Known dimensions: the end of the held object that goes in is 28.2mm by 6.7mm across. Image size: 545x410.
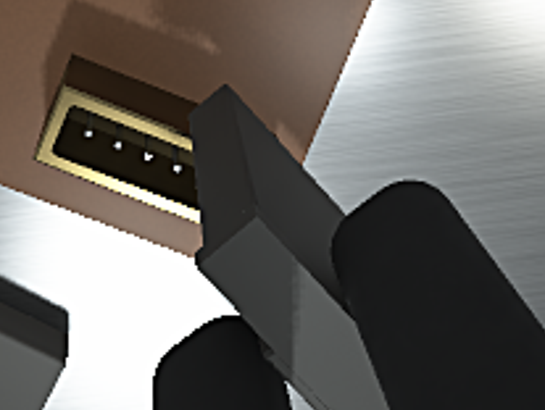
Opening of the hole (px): [162, 168]
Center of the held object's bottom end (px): [277, 176]
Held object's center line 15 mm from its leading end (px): [300, 252]
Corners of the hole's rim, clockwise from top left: [70, 103], [274, 183], [253, 233], [49, 153]
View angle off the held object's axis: 32°
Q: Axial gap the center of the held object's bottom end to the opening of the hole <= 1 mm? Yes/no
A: Yes
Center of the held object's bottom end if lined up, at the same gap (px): [162, 171]
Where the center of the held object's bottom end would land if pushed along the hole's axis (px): [276, 173]
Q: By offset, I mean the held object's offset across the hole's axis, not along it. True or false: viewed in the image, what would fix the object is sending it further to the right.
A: False
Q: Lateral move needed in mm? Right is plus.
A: -14.3 mm
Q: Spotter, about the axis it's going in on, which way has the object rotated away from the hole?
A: Clockwise
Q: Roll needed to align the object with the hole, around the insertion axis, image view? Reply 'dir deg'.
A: ccw 26
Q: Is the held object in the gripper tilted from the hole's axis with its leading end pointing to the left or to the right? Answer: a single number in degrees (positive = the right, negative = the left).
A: 1
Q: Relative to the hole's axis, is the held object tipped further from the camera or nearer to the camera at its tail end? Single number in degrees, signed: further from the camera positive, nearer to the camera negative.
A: 2
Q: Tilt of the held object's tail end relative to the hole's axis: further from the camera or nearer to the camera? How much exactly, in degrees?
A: 2° further
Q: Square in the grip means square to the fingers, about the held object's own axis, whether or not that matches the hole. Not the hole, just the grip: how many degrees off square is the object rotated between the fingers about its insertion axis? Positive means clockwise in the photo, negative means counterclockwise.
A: -4°
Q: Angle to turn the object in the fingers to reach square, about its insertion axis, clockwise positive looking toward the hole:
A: +4°
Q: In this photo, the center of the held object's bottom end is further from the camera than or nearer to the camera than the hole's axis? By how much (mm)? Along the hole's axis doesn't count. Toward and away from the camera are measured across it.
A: 3.6 mm further
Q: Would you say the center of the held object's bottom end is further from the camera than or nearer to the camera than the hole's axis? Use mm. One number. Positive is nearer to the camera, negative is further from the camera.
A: -3.6
